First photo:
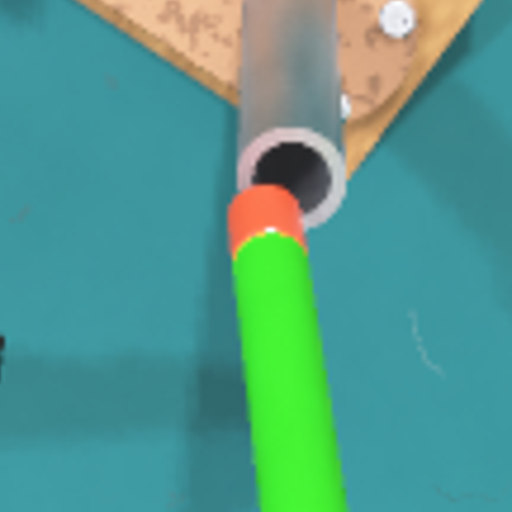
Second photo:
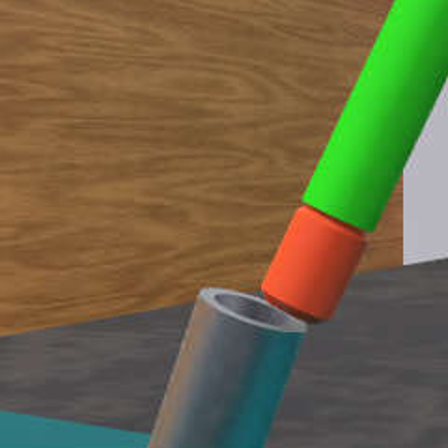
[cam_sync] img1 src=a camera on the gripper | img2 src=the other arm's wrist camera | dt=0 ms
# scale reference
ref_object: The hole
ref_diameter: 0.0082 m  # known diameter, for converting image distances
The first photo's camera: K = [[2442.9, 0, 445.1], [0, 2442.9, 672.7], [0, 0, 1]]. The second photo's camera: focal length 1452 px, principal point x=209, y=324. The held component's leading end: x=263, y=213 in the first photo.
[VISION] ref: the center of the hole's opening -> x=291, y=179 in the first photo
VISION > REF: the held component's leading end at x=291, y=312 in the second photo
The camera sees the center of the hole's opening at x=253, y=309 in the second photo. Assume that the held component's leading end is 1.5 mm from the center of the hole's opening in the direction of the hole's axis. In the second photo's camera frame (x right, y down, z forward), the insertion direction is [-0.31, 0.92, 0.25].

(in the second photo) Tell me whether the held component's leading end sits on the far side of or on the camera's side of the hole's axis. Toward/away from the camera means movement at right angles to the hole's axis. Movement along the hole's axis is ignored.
Camera's side
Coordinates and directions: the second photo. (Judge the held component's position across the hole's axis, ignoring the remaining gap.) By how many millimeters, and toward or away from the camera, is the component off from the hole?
2.0 mm toward the camera.
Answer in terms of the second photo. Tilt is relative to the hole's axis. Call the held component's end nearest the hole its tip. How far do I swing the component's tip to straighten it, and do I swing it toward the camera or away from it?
6°, away from the camera
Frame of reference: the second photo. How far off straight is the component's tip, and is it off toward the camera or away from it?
6°, toward the camera
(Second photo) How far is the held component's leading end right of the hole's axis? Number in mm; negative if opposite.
3.7
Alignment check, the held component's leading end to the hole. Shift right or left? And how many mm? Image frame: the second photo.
Left, 3.7 mm
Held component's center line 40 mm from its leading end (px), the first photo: x=293, y=435
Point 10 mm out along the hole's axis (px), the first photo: x=292, y=217
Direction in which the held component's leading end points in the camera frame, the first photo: [-0.12, -0.65, 0.75]
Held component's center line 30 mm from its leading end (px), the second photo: x=425, y=30
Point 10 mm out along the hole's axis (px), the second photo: x=285, y=216
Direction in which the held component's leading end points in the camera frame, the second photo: [-0.42, 0.90, 0.16]
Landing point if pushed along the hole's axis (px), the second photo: x=286, y=326
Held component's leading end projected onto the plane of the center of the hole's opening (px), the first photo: x=263, y=207
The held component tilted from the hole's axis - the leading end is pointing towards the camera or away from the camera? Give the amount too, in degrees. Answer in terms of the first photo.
Towards, 7°
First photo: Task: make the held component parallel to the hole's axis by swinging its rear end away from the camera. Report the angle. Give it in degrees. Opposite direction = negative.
-7
